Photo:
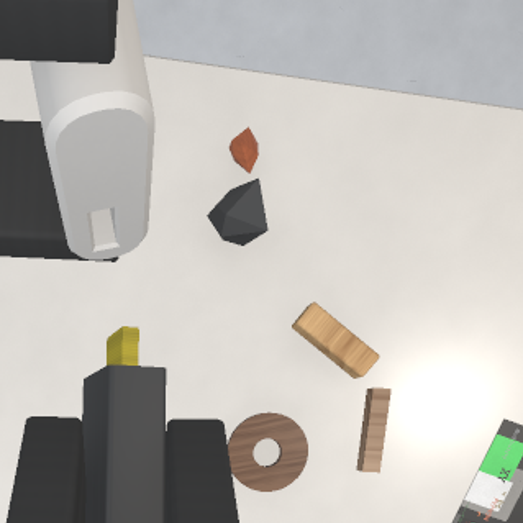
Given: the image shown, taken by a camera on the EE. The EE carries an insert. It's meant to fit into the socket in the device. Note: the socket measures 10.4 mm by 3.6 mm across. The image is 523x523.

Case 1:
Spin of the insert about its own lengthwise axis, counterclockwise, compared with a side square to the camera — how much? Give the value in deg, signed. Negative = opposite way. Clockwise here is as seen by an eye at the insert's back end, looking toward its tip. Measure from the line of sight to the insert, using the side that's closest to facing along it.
-16
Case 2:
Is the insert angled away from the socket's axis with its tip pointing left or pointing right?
Right
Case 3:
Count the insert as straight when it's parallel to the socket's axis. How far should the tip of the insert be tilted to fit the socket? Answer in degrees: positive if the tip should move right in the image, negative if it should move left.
-12°
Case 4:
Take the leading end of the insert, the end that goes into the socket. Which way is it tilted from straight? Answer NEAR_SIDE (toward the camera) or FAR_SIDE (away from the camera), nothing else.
NEAR_SIDE
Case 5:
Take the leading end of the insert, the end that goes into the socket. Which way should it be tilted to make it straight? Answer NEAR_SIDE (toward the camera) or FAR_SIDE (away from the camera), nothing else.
FAR_SIDE
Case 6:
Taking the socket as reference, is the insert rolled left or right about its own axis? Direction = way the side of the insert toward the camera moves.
Right
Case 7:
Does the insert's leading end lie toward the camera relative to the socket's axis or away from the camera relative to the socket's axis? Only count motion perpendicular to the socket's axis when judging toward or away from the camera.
Away
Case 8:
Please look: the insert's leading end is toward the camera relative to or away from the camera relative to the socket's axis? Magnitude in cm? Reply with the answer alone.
Away, 0.38 cm
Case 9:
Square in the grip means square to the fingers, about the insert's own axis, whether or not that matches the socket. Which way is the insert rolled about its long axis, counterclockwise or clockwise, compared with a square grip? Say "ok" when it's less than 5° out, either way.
Clockwise
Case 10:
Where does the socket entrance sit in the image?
(104, 230)
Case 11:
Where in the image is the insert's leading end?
(122, 332)
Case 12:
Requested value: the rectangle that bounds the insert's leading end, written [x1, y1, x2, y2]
[107, 326, 138, 338]
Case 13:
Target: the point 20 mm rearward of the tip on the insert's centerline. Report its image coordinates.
(119, 456)
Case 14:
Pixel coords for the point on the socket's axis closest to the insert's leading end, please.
(122, 324)
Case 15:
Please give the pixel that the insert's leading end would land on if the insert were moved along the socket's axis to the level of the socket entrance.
(105, 243)
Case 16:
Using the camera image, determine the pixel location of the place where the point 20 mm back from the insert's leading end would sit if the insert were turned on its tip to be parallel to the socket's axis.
(144, 453)
